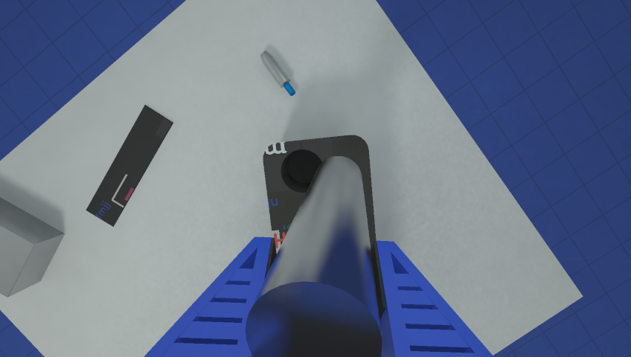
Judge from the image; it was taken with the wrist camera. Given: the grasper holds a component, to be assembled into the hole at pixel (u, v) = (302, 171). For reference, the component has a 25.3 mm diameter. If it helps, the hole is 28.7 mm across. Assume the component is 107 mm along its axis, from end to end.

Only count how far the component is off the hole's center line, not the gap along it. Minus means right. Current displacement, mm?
-21.5 mm

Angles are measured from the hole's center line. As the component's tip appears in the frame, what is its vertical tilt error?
Tip tilted up

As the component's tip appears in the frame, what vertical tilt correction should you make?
Tip tilted down

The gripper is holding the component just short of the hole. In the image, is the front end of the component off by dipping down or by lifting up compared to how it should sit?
up

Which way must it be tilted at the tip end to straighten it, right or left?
left

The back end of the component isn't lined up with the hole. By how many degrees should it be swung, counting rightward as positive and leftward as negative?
+6°

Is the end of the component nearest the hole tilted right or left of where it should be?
right
